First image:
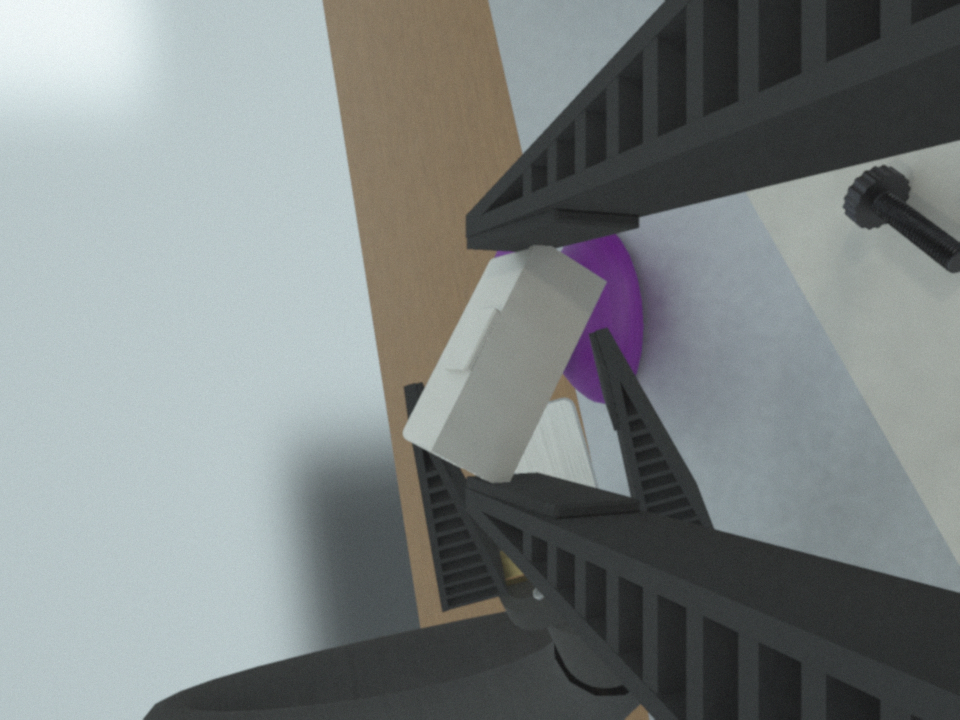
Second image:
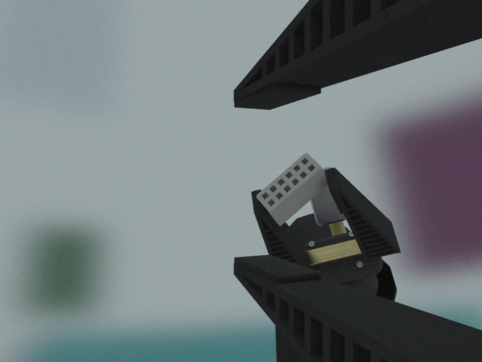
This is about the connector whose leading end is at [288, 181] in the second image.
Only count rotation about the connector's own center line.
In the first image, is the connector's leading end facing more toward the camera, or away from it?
away
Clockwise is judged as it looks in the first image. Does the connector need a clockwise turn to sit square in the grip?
no
